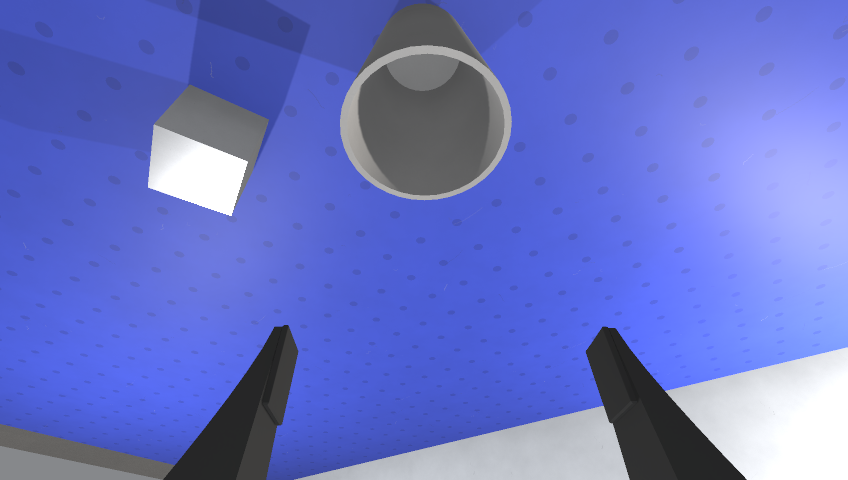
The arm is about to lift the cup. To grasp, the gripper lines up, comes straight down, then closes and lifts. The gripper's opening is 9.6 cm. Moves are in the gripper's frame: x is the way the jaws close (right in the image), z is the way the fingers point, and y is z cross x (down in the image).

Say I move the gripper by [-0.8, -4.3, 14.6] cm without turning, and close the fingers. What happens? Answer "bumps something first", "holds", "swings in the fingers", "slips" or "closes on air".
slips

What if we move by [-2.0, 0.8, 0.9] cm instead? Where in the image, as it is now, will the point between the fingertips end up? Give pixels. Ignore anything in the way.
[386, 326]

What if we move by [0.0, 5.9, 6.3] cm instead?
[430, 290]
